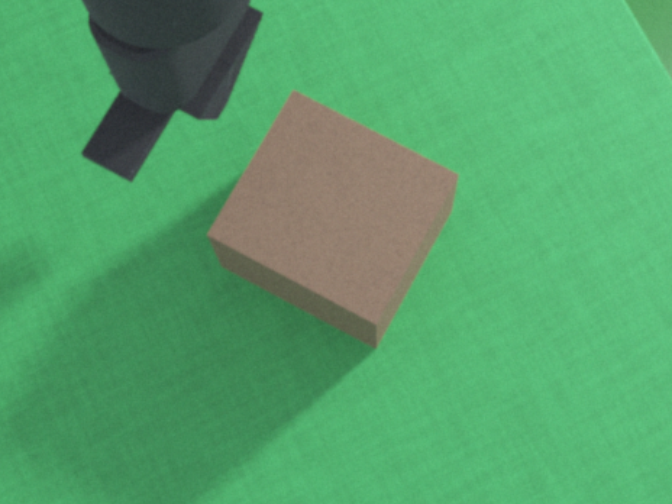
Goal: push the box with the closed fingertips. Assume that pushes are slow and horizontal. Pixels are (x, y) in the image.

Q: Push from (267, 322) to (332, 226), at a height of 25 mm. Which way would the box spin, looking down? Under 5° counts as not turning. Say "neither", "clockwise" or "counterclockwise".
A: neither
